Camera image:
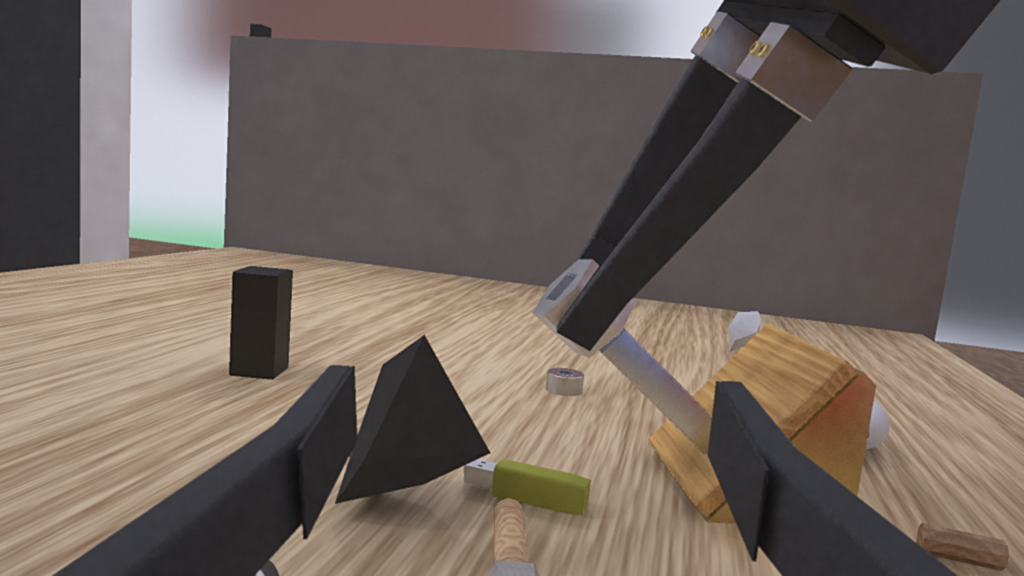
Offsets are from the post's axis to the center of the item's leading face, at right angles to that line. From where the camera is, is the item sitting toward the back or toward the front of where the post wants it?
front
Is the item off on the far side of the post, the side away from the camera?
No
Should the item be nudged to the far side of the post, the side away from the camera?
Yes
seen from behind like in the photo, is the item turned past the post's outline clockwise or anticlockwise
anticlockwise
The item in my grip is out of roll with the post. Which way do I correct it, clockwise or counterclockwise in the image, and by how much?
Clockwise, by 11.1°.
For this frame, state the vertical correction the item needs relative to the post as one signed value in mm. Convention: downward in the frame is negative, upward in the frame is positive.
-1 mm
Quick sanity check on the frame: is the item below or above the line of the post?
Above
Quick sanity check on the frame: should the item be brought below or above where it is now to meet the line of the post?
Below
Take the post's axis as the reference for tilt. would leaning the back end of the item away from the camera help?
yes
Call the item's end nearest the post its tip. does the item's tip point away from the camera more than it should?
yes
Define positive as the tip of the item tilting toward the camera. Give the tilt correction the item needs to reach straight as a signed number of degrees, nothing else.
1.9
